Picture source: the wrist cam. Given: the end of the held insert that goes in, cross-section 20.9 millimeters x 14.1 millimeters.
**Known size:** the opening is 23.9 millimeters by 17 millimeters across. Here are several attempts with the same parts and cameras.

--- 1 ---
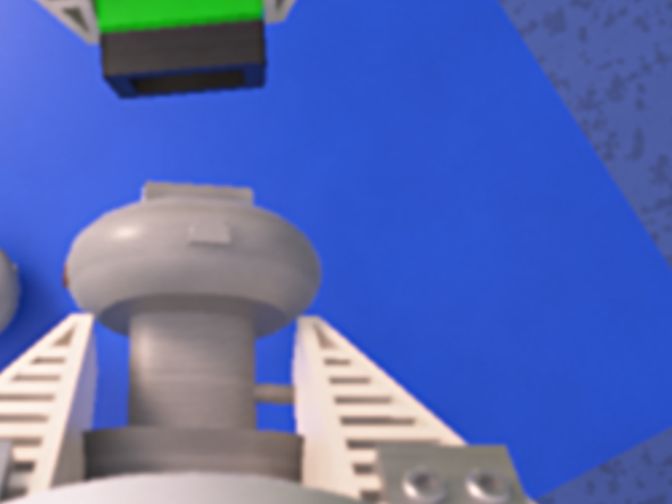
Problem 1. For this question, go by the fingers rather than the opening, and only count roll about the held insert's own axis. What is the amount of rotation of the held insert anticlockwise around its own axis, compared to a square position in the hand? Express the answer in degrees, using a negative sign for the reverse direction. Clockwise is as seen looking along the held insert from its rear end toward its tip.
-7
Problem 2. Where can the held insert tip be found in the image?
(194, 200)
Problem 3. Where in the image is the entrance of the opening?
(188, 82)

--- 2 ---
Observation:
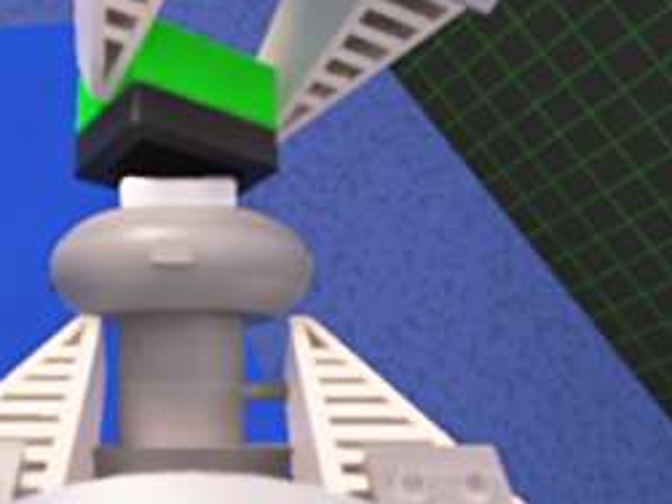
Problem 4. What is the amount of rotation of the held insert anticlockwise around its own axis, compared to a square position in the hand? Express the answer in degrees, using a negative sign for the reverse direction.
+3
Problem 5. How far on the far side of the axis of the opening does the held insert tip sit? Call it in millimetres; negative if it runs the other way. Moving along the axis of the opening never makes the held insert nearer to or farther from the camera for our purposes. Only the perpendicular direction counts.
-2.2
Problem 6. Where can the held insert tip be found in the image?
(181, 189)
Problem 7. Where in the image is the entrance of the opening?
(175, 173)

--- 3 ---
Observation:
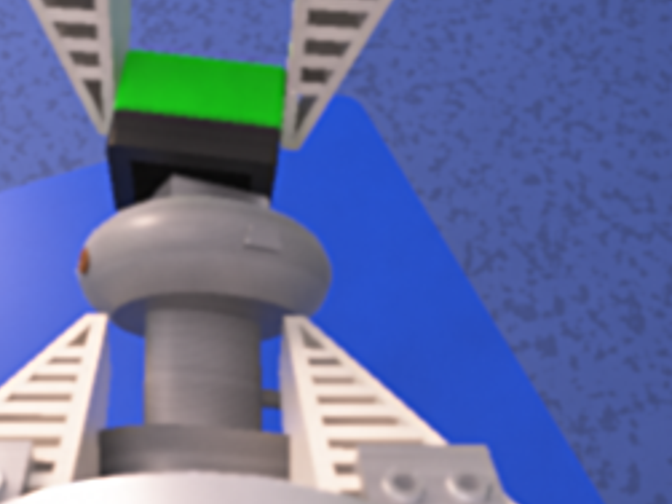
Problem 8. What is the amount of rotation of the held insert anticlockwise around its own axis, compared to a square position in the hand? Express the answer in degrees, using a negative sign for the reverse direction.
-25
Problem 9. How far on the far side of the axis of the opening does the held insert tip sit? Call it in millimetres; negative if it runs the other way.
-1.5
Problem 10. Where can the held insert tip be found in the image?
(205, 200)
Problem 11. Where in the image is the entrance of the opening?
(190, 190)

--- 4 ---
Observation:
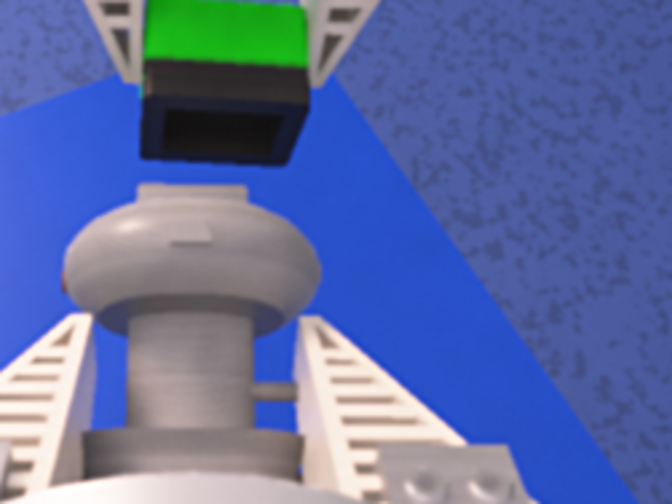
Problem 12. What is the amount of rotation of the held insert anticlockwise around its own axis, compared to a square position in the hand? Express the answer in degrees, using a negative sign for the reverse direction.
0
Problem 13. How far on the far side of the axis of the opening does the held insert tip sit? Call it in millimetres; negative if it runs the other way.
-1.3
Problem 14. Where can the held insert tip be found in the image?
(192, 199)
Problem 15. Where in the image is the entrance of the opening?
(220, 133)

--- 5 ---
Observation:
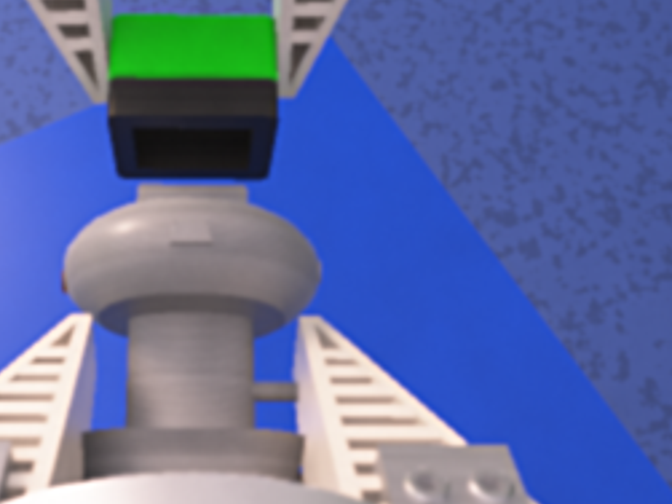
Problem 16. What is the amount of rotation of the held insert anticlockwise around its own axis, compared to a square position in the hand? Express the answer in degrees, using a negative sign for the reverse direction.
0
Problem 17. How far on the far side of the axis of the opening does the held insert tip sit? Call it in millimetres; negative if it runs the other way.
0.0
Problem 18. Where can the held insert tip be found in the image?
(192, 200)
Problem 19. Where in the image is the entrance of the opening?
(192, 149)

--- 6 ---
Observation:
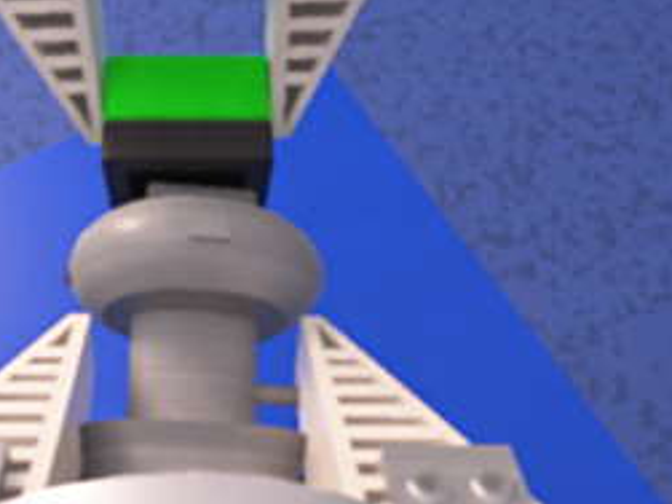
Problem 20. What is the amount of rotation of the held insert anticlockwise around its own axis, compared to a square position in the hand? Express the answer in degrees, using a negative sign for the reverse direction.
-6
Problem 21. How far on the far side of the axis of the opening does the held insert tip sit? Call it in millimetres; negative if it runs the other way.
-0.8
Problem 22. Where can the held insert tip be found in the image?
(198, 203)
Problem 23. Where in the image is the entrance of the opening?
(187, 190)

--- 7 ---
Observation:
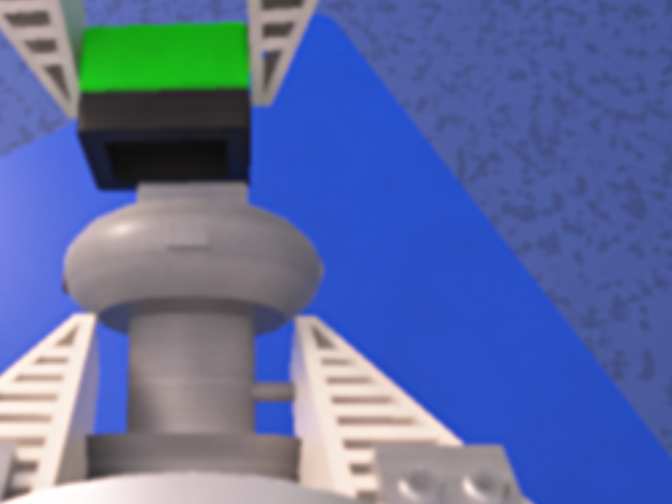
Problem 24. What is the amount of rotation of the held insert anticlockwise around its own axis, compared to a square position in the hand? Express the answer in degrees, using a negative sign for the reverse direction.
+2
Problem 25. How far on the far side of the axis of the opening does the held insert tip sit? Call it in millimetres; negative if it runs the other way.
+0.2
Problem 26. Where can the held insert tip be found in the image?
(193, 197)
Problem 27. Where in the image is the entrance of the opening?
(168, 161)

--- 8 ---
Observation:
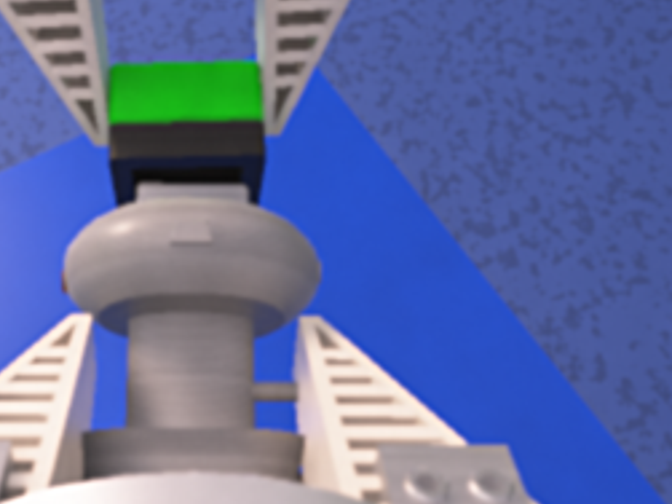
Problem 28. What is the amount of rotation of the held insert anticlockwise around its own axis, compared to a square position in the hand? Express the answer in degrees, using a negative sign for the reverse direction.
0
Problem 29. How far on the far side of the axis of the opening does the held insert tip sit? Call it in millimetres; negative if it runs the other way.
-14.8
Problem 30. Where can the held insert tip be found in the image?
(192, 200)
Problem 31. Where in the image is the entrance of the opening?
(187, 186)
